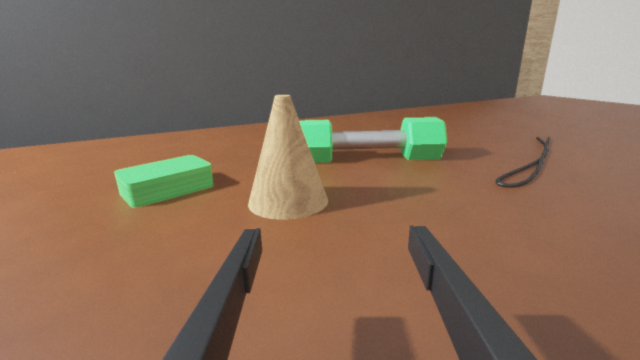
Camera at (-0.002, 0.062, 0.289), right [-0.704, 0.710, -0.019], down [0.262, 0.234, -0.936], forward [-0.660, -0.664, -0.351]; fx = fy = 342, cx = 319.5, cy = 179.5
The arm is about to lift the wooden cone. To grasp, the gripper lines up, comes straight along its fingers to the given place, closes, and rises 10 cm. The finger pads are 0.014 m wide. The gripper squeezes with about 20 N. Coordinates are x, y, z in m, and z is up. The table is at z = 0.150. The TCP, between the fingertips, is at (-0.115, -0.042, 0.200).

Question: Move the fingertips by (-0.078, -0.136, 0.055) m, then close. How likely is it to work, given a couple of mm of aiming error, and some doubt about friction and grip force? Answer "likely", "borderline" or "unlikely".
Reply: unlikely

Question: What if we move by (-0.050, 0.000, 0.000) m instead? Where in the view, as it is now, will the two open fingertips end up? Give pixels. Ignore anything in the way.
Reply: (328, 208) and (452, 206)

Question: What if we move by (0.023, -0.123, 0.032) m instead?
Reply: (120, 146) and (231, 144)
